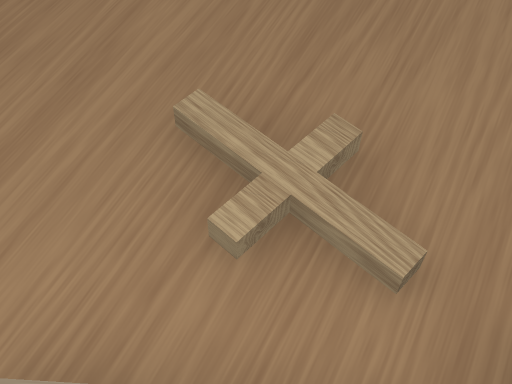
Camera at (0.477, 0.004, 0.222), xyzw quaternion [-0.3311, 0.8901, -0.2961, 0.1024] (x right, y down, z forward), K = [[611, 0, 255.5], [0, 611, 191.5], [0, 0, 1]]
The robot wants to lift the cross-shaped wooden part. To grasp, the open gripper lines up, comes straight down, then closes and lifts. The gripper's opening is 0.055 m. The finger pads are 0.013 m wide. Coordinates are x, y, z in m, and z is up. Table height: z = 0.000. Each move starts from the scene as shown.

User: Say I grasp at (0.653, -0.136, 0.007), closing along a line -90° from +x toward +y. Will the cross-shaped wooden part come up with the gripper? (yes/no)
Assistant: no

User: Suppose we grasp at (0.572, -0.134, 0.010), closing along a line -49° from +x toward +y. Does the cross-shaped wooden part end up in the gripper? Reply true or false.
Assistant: true

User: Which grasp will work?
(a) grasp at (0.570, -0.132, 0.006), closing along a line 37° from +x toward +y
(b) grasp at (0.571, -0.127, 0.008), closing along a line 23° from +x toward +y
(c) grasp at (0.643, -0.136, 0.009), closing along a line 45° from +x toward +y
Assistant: (a)

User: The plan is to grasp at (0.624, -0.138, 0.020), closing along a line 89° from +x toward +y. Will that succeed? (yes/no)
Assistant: no

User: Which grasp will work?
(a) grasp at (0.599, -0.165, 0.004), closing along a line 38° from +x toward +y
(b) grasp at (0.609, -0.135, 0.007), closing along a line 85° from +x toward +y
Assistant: (b)
